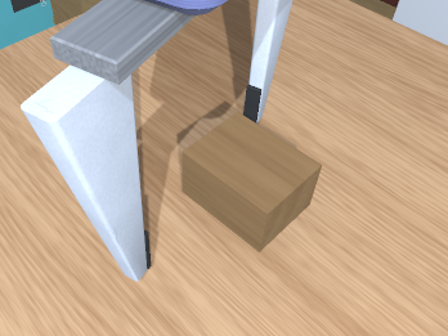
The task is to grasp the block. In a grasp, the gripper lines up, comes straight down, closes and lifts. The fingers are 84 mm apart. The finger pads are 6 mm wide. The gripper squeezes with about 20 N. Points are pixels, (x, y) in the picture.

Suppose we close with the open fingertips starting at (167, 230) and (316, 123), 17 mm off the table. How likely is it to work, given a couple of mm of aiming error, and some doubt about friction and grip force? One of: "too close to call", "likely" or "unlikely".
likely
